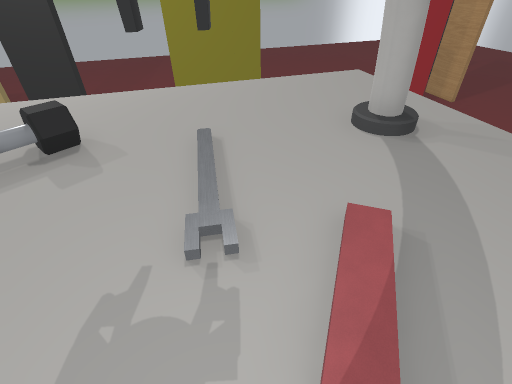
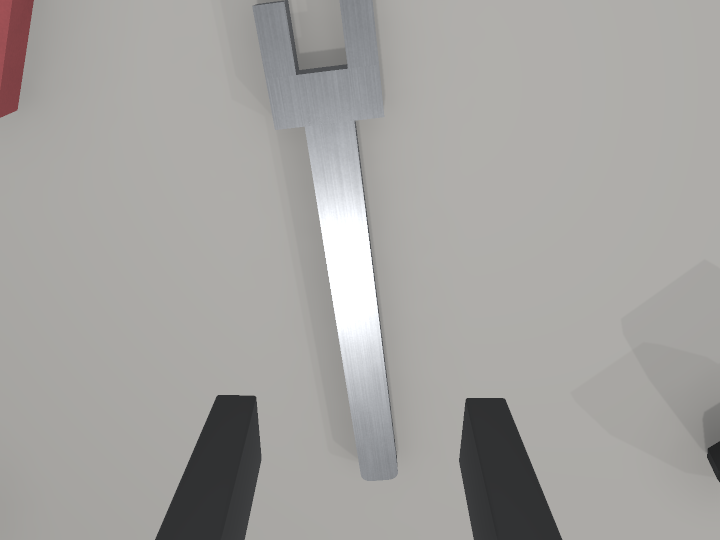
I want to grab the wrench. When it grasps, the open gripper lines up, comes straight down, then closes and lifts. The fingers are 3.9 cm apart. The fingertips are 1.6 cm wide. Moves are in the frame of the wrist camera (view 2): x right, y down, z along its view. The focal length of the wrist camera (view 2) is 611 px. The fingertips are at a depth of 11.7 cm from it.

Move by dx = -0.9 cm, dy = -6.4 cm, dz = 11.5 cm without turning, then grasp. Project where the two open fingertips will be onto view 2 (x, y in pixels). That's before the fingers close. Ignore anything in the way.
[284, 181] and [386, 182]

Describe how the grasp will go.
The fingers miss it, and close on air.

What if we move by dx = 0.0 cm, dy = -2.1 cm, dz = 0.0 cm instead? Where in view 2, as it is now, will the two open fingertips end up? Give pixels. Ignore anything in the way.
[259, 317] and [462, 319]

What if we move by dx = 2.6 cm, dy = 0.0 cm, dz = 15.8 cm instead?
[375, 337] and [462, 338]

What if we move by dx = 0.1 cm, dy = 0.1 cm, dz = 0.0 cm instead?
[261, 436] and [464, 439]

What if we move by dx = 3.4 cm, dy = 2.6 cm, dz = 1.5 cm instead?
[428, 532] and [609, 534]

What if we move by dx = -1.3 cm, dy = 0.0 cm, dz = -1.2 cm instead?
[173, 447] and [400, 450]

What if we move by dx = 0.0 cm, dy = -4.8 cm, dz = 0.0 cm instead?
[259, 179] and [462, 181]

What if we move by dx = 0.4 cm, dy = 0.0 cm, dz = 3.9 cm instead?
[300, 389] and [452, 390]
